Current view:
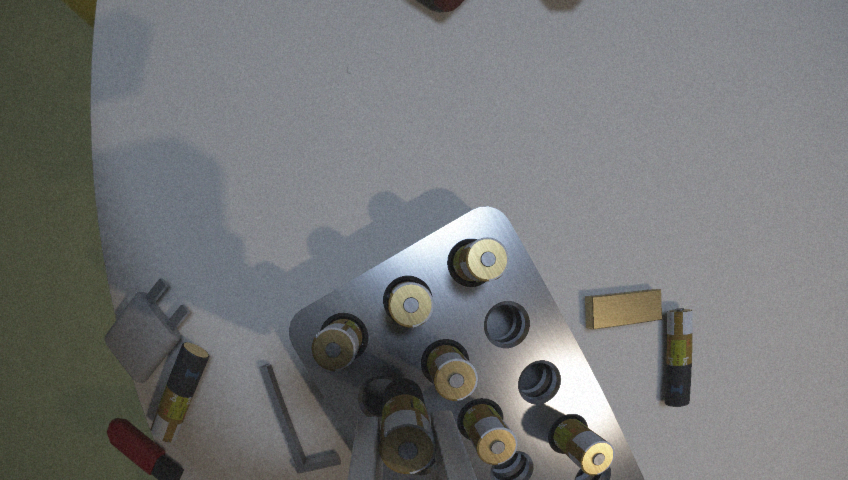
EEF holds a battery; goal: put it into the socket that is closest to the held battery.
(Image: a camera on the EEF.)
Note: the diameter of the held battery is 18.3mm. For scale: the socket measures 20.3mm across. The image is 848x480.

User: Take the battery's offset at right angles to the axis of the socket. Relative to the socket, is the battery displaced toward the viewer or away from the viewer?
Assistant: Toward the viewer
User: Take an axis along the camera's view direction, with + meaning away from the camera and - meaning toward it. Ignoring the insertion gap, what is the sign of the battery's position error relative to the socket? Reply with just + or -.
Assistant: -
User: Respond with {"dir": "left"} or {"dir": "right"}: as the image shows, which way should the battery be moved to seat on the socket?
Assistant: {"dir": "left"}
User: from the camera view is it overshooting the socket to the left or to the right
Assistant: to the right
